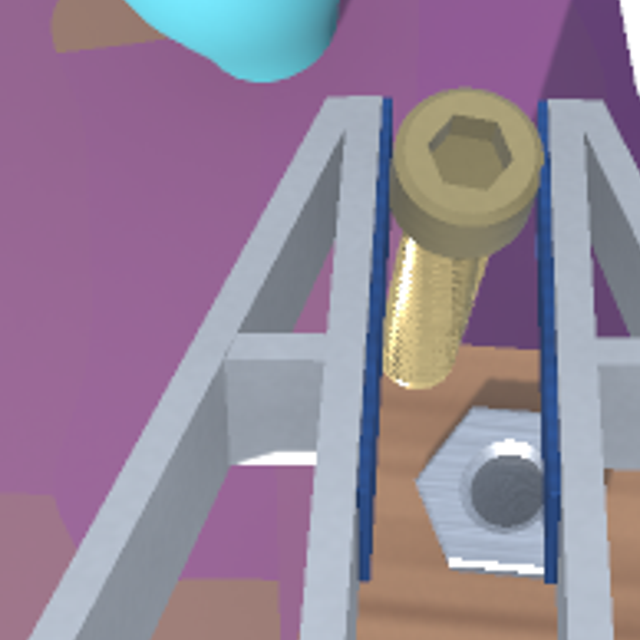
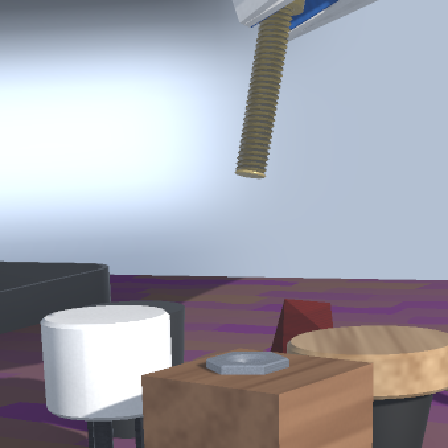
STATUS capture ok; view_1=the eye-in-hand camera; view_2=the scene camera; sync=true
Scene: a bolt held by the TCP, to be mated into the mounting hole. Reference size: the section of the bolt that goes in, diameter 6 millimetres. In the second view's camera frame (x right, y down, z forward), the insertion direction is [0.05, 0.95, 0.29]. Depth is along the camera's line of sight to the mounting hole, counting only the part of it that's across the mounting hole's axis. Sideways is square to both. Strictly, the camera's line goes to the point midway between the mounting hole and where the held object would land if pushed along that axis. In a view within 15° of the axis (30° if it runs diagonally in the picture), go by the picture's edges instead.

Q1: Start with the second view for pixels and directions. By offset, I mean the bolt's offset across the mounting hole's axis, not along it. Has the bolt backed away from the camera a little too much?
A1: No
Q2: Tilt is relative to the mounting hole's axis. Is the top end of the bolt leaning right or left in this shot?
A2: Right.
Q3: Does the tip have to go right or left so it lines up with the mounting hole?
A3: Left
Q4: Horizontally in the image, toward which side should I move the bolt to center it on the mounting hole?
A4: The left.
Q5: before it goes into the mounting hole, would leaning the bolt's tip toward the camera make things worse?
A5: yes
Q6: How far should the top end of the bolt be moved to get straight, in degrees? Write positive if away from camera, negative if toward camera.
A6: -11°
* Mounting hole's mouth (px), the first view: [506, 486]
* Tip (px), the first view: [416, 352]
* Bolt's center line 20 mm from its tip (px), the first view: [443, 251]
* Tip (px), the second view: [249, 175]
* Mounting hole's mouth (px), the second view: [247, 358]
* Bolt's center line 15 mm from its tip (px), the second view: [263, 93]
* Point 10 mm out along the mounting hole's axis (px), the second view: [246, 307]
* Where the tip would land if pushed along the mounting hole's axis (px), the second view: [252, 360]
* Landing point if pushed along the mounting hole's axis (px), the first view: [484, 514]
